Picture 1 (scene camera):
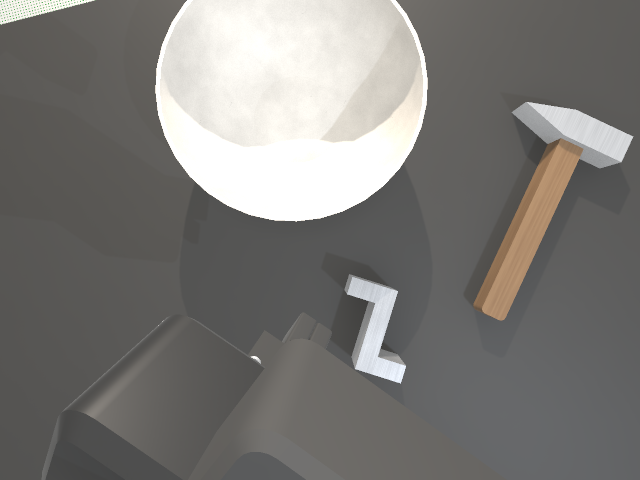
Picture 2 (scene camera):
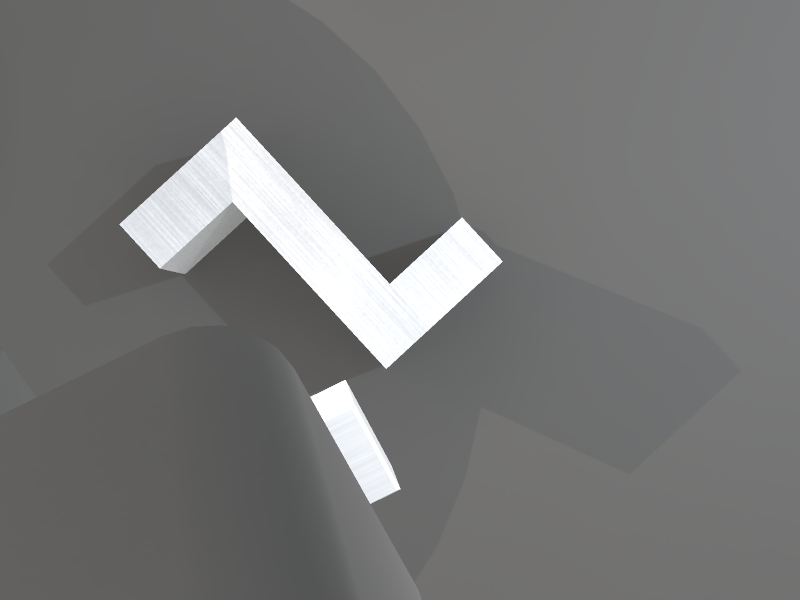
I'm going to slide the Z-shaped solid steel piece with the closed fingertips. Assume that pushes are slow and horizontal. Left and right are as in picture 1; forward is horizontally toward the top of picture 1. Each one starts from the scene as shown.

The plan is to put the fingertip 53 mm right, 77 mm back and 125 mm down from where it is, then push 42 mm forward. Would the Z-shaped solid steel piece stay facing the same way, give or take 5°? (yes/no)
yes

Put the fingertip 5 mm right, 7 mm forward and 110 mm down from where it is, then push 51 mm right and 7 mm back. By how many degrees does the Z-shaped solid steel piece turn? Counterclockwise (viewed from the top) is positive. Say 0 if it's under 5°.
-21

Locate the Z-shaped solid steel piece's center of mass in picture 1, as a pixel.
(373, 325)

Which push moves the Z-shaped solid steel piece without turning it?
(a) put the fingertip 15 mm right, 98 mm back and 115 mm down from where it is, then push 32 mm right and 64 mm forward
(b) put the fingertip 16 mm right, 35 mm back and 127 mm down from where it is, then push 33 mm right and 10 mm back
(a)

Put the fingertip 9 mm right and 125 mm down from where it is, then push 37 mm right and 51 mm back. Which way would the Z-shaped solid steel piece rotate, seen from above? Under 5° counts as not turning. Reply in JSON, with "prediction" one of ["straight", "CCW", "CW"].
{"prediction": "CCW"}

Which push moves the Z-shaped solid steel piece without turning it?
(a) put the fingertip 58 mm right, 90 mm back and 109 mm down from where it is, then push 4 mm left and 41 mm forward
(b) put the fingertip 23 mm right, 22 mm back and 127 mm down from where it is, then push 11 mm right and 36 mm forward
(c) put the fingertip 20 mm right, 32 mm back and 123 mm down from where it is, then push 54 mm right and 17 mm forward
(a)
